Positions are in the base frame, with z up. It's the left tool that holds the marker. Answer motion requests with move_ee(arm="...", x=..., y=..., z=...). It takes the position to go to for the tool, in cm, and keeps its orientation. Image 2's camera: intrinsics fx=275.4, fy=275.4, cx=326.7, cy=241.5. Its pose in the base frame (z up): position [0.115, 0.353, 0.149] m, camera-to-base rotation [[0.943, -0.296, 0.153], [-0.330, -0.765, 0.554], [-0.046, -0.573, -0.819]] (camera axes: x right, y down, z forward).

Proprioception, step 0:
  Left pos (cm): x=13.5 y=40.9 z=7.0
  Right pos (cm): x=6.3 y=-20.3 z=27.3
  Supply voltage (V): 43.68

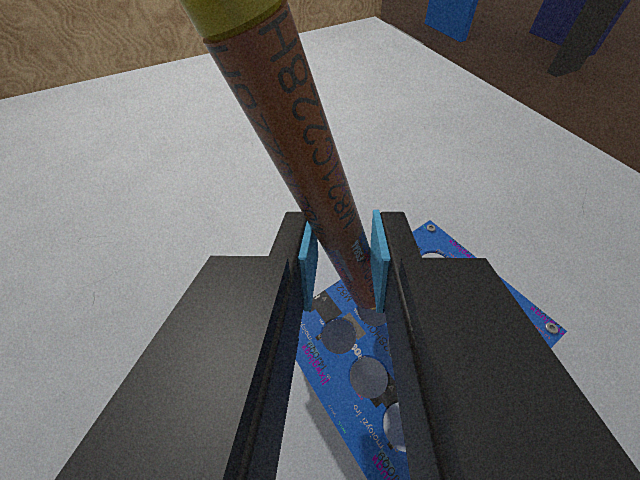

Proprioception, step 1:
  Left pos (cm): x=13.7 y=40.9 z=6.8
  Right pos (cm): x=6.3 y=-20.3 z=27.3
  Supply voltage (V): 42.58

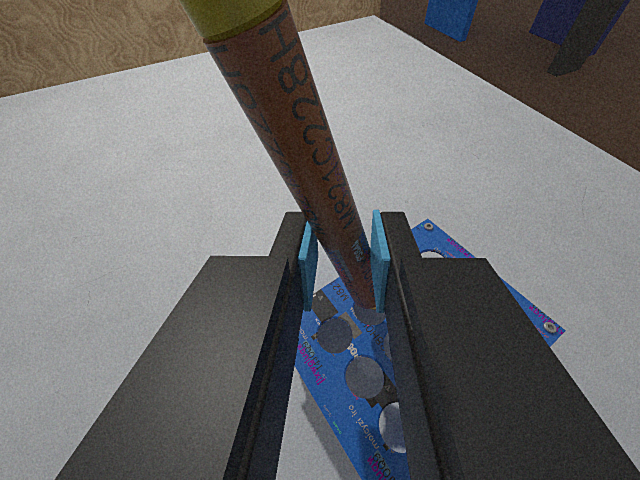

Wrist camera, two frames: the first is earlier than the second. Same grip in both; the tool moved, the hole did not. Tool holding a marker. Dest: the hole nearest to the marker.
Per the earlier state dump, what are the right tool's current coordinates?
x=6.3 y=-20.3 z=27.3
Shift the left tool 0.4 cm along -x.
move_ee(arm="left", x=13.3, y=40.9, z=6.8)
